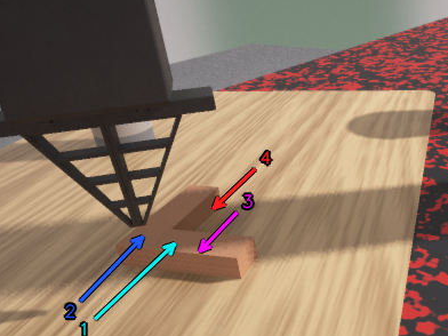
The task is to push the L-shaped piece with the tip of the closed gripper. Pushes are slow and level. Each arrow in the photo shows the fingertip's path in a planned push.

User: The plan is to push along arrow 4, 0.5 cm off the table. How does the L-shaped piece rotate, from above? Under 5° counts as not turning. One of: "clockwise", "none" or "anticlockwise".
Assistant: none
